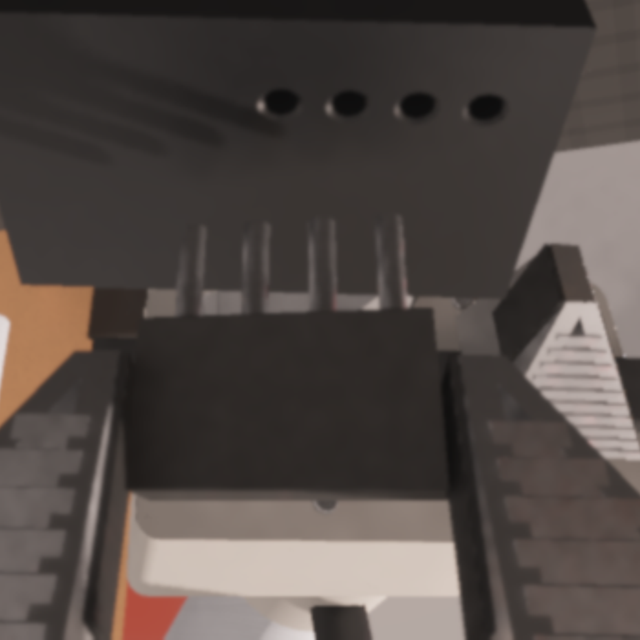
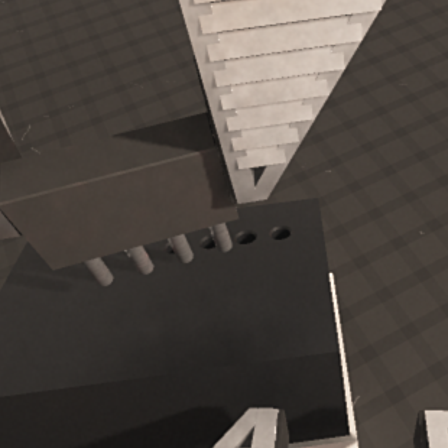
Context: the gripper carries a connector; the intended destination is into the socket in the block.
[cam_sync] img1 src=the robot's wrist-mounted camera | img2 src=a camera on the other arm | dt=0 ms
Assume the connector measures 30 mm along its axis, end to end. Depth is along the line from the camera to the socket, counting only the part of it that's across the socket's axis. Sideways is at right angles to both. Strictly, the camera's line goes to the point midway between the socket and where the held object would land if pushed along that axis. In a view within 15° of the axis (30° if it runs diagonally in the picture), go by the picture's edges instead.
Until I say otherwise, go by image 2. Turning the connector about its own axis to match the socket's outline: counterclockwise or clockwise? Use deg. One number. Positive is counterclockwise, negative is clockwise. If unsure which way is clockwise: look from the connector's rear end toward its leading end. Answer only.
-11.0
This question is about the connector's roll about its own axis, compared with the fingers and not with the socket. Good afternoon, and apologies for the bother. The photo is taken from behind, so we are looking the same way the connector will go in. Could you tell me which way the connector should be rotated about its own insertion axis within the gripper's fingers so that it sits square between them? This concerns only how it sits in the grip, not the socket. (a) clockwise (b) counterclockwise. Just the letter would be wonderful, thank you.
a
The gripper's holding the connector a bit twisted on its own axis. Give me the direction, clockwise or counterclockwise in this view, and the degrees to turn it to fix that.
Clockwise, 9.0°
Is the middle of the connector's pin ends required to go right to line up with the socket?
Yes
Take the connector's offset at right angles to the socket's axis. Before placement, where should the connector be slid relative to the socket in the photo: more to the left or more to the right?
It should be slid more to the right.
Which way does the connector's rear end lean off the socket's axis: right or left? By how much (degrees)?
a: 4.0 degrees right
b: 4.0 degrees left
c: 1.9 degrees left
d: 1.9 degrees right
b
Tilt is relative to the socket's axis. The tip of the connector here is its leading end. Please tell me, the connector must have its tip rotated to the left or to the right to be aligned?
To the left.
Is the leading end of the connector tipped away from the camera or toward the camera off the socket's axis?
Away
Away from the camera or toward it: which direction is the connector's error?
Toward the camera.
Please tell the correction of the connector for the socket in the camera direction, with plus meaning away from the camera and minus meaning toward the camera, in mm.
+11 mm
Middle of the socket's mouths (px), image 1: [383, 107]
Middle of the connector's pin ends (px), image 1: [288, 223]
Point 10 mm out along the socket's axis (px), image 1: [390, 170]
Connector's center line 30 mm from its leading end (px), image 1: [288, 491]
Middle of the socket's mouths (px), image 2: [228, 239]
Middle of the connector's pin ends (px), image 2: [165, 262]
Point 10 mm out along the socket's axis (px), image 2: [218, 202]
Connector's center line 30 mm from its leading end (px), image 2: [108, 157]
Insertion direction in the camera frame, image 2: [0.09, 0.78, 0.62]
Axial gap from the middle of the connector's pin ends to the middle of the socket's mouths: 6 mm
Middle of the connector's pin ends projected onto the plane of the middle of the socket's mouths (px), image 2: [174, 286]
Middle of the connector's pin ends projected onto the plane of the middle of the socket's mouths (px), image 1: [288, 184]
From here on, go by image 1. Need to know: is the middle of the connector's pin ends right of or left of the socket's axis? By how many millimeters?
Left, 12 mm
